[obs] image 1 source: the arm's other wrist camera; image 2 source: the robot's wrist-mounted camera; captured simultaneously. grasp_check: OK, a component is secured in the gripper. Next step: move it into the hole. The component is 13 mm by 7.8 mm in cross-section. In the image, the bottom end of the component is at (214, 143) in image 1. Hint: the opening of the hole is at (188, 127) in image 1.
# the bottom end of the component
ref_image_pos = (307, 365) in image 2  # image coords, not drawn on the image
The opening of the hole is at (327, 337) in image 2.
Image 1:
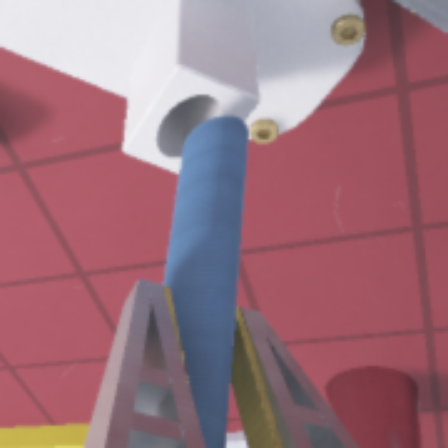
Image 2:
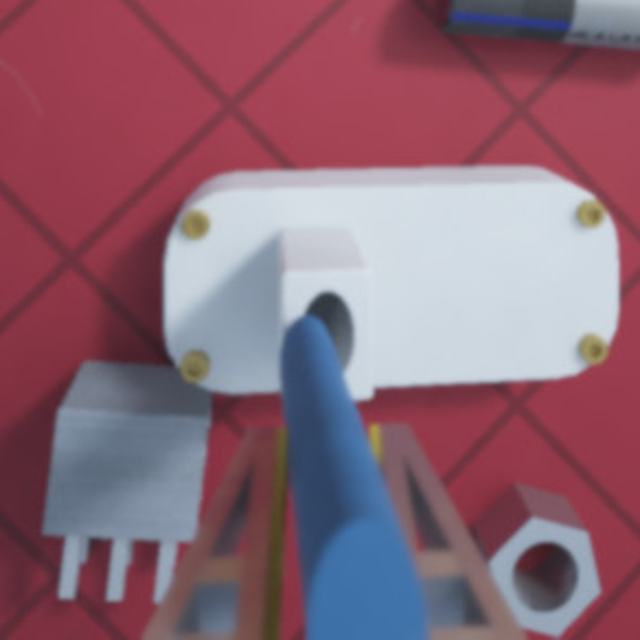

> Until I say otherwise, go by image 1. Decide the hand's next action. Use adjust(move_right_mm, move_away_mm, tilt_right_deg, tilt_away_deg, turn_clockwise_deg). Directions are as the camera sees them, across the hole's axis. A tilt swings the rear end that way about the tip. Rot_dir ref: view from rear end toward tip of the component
adjust(-3.8, 0.2, 5, -8, 1)
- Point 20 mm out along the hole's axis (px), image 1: (186, 228)
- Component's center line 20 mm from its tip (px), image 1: (201, 263)
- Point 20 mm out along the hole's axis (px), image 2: (342, 414)
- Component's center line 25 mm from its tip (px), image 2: (323, 439)
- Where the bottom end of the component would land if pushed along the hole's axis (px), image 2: (305, 352)
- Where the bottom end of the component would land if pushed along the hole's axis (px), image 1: (214, 126)
